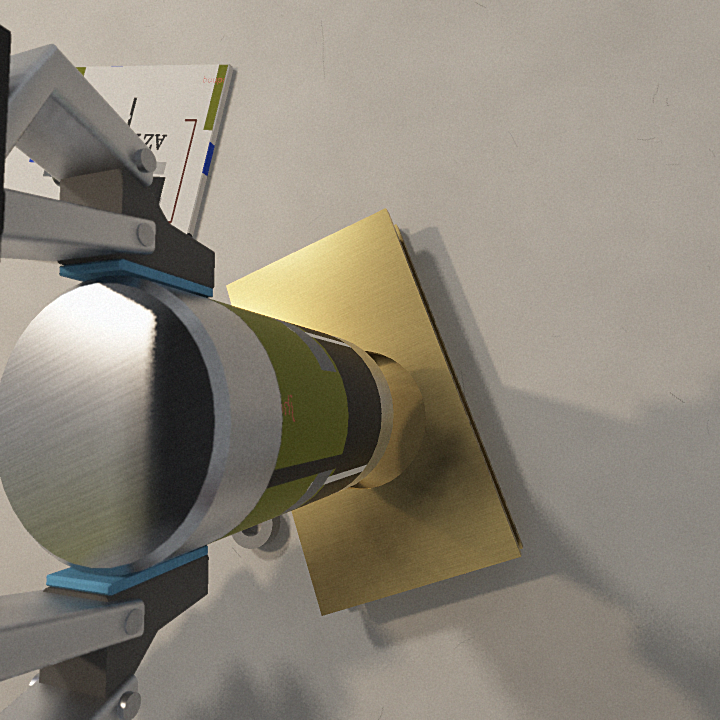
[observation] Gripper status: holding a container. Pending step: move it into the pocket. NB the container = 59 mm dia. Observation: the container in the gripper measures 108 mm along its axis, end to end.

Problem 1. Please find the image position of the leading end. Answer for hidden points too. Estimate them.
(320, 413)
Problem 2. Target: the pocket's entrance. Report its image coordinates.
(357, 418)
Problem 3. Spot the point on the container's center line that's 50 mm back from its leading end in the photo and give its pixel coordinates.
(251, 416)
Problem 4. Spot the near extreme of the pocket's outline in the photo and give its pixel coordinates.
(424, 430)
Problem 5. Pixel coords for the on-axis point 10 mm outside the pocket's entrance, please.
(350, 417)
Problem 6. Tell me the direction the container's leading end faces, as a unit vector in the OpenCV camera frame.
[0.34, 0.07, 0.94]
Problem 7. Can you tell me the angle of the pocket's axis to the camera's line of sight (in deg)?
18.6°
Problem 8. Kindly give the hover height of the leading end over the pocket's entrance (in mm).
40 mm
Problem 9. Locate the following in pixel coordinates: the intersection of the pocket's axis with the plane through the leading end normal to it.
(323, 413)
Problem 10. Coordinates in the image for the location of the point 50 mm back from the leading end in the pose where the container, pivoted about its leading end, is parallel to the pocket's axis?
(255, 402)
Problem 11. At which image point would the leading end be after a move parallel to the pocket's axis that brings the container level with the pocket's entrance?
(354, 419)
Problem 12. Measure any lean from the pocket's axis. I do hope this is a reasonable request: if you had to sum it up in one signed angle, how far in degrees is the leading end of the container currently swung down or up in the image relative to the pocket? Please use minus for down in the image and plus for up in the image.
+4.7°
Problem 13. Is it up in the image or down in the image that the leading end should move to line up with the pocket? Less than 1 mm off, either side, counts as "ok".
ok
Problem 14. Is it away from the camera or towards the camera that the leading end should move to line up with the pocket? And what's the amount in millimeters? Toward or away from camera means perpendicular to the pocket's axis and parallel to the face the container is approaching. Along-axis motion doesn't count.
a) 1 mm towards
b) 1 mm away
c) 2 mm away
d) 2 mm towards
d
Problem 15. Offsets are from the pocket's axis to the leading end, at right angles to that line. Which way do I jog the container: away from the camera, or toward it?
toward
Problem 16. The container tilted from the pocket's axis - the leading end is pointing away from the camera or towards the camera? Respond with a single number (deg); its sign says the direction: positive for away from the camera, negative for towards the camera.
-0.9
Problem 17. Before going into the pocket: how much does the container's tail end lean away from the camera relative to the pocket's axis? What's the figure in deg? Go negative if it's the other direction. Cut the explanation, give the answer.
0.9
